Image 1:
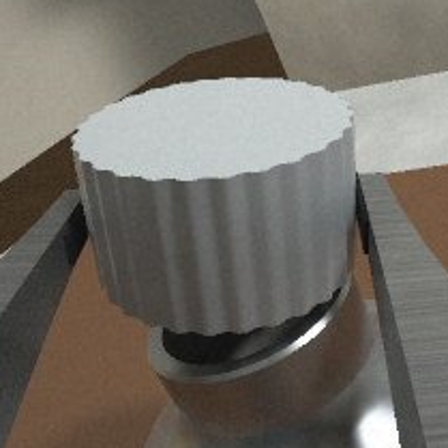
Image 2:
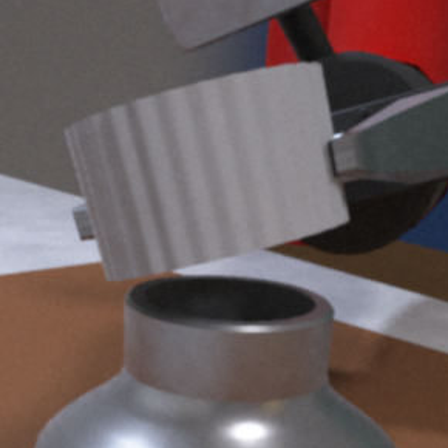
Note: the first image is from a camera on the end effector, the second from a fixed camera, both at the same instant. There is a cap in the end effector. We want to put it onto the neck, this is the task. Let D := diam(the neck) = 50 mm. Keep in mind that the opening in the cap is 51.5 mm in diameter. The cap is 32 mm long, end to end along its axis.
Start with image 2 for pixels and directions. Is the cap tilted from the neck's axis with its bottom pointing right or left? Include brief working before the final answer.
Bottom at (226, 249)
30 mm back along its center line: (194, 108)
If it were straight, that would be at (234, 104)
The difference has a component of 40.8 px left
At about 4.65 px/mm, that's 40.8 / 4.65 = 8.8 mm
Its upper end leans asin(8.8 / 30) = 17° that way, so its bottom points right
Final answer: Right
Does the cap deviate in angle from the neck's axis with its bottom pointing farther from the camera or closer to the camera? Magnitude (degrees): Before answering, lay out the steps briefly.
If it were straight, the cap would be seen about 79° from end-on
It's seen about 87° from end-on
Its upper end leans 87 - 79 = 8° farther from the camera, so its bottom points closer to the camera
Final answer: Closer, 8°
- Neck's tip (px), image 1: (243, 302)
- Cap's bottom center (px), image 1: (226, 255)
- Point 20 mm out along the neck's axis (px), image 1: (206, 229)
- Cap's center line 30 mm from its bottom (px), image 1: (212, 127)
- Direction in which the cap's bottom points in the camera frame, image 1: [0.07, 0.93, 0.36]
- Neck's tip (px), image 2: (230, 298)
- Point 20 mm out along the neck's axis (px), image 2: (235, 209)
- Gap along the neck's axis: 11.5 mm
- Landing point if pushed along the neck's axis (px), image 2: (224, 299)
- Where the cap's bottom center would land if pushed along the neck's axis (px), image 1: (247, 296)
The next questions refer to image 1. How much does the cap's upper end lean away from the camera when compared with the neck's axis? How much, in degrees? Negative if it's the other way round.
-8
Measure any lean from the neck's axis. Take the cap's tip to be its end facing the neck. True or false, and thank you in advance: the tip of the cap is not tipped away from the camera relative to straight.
False
